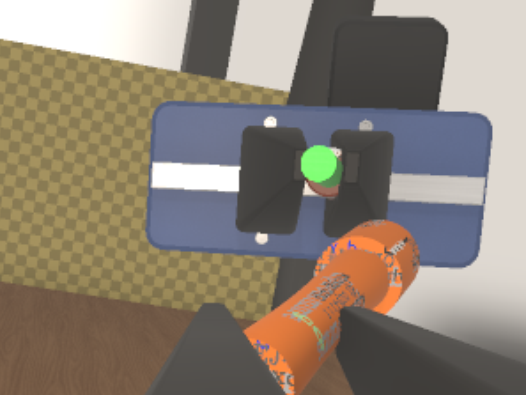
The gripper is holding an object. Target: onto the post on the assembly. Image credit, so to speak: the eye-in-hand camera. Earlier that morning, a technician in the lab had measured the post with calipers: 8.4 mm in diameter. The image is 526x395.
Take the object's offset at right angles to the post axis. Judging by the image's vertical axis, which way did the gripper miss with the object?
Down
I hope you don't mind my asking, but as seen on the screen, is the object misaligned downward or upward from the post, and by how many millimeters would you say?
Downward, 22.0 mm
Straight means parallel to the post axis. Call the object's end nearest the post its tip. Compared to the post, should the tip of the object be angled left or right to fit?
Left.
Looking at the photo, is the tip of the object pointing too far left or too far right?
It's pointing too far right.
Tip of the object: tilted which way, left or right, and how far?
10° to the right
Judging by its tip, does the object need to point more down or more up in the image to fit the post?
down
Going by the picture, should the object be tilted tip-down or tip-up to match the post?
tip-down
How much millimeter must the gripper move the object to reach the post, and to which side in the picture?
14.9 mm to the left
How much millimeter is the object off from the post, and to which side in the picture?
14.9 mm to the right
